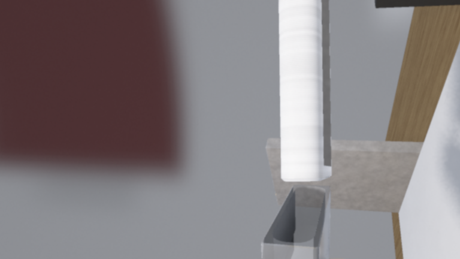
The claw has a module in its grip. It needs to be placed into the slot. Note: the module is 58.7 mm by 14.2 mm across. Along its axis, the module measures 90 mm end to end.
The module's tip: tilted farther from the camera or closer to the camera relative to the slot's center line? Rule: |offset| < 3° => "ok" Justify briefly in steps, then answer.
If it were straight, the module would be seen about 73° from end-on
It's seen about 88° from end-on
Its back end leans 88 - 73 = 15° farther from the camera, so its tip points closer to the camera
Final answer: closer
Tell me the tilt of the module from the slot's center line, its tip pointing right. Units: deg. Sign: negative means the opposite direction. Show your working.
Tip at (310, 178)
50 mm back along its center line: (309, 56)
If it were straight, that would be at (311, 47)
The difference has a component of 1.5 px left
At about 2.59 px/mm, that's 1.5 / 2.59 = 0.6 mm
Its back end leans asin(0.6 / 50) = 1° that way, so its tip points right
Final answer: 1
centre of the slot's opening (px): (303, 208)
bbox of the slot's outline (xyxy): [273, 186, 325, 242]
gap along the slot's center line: 13.1 mm
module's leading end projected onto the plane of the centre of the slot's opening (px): (310, 208)
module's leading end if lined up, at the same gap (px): (303, 178)
